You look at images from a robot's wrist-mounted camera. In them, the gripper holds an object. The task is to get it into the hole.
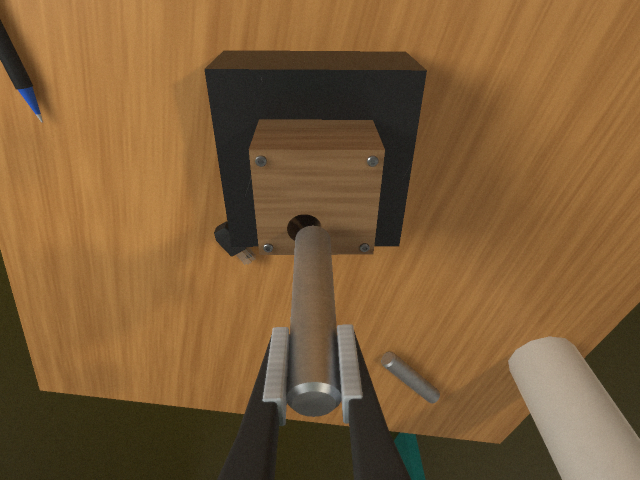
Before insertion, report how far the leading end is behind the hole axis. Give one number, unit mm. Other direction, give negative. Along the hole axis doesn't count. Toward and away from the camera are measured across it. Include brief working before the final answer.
Leading end at (312, 238), hole at (304, 229)
Gap along the axis ≈ 6.9 mm
Pushed straight in, it lands at (312, 231)
Its miss has a component of 1.7 px away from the viewer
Scale that way ≈ 1.52 px/mm
Offset = 1.7 / 1.52 = 1.1 mm
Answer: 1.1

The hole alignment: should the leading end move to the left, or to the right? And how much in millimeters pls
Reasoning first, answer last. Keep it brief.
Leading end at (312, 238), hole at (304, 229)
Gap along the axis ≈ 6.9 mm
Pushed straight in, it lands at (312, 231)
Its miss has a component of 8.2 px to the right
Scale that way ≈ 1.83 px/mm
Offset = 8.2 / 1.83 = 4.5 mm
Answer: left, 4.5 mm

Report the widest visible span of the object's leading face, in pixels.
27 px

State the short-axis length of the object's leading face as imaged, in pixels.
22 px

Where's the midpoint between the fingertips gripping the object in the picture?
(313, 337)

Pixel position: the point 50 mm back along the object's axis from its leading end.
(313, 305)

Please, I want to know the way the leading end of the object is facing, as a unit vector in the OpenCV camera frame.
[-0.02, -0.58, 0.82]

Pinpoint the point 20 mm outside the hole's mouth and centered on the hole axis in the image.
(304, 251)

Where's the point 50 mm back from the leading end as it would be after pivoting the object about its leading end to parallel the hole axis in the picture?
(313, 305)
